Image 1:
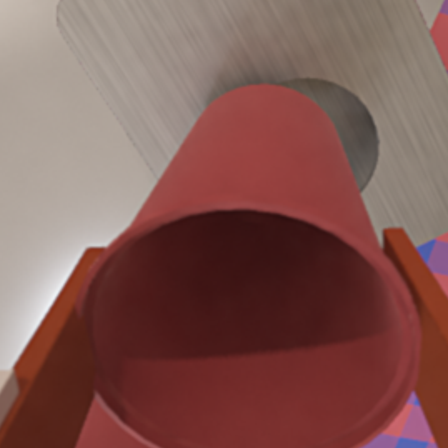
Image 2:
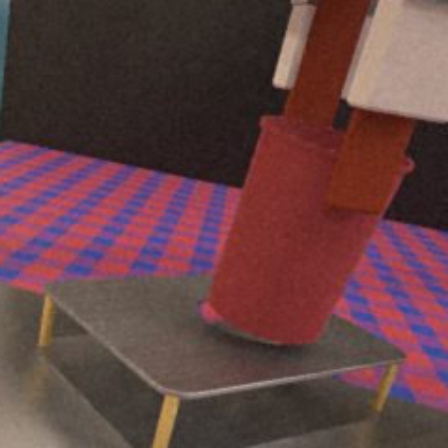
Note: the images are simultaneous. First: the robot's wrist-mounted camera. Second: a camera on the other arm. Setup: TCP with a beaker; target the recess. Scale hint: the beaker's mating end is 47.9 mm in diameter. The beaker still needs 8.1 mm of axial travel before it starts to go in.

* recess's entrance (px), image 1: (304, 151)
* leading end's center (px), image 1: (264, 158)
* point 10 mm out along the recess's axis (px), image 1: (308, 163)
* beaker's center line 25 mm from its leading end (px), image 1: (259, 200)
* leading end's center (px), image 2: (263, 313)
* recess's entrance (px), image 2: (252, 318)
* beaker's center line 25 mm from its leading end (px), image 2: (286, 258)
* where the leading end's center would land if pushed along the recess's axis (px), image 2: (258, 331)
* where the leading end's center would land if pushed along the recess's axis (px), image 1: (263, 148)

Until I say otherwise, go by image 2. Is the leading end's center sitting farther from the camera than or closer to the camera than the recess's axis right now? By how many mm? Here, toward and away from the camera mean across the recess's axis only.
13.3 mm closer

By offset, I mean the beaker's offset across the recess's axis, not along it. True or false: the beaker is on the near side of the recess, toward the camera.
True

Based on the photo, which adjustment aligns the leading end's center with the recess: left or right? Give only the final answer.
left

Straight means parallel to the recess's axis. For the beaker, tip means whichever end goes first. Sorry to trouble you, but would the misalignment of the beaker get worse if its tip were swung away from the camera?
Yes

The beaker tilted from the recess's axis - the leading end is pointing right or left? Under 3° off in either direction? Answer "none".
left

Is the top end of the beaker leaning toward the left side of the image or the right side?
Right side
